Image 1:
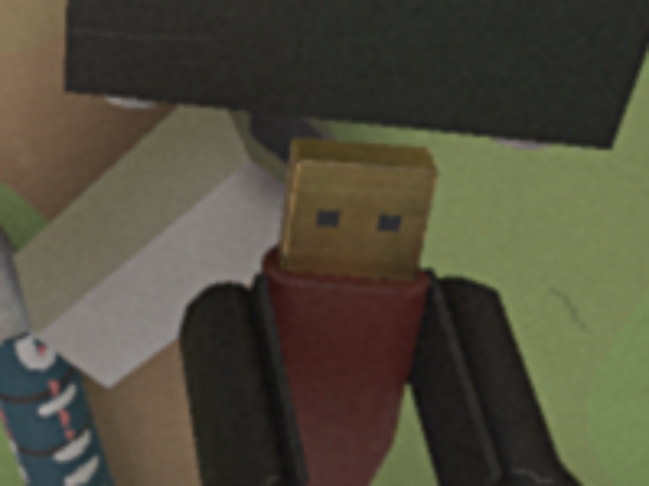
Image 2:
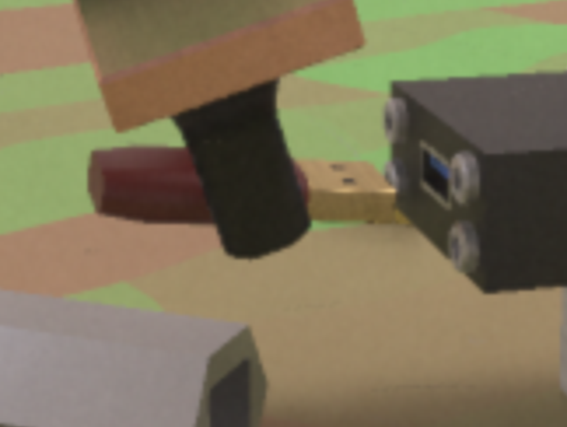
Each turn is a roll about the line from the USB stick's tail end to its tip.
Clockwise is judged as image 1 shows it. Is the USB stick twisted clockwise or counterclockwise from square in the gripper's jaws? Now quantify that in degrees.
Clockwise, 9.6°

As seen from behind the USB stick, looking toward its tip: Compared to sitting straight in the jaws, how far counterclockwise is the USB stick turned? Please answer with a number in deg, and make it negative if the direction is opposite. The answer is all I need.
9.6

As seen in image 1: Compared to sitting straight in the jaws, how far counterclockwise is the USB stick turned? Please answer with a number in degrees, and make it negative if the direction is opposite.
-9.6
